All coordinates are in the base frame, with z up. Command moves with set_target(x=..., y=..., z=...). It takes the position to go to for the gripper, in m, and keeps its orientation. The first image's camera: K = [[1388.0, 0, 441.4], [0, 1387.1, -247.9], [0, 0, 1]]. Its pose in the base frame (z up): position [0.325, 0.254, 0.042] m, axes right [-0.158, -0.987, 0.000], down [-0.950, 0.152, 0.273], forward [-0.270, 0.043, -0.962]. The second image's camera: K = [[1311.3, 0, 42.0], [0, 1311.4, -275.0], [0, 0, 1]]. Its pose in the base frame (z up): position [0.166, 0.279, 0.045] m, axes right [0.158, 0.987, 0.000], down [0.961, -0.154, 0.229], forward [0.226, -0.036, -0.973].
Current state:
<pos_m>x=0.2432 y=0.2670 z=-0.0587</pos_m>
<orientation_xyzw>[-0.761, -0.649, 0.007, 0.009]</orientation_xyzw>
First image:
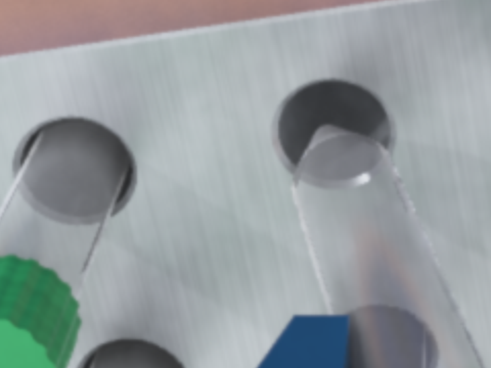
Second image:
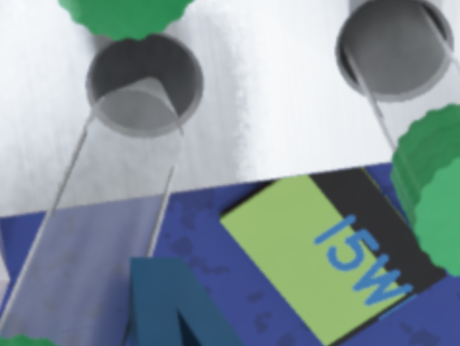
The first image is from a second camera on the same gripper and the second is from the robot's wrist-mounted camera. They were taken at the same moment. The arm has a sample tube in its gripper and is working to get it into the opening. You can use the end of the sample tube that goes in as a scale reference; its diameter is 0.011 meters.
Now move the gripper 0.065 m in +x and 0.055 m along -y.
set_target(x=0.3082, y=0.2120, z=-0.0587)

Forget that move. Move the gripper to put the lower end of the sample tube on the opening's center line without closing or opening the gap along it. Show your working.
Now at x=0.2432 y=0.2670 z=-0.0587
Move by x=-0.0002 y=-0.0007 z=0.0000
x: 0.2432 - 0.0002 = 0.2430
y: 0.2670 - 0.0007 = 0.2663
z: -0.0587 + 0.0000 = -0.0587
So: set_target(x=0.2430, y=0.2663, z=-0.0587)
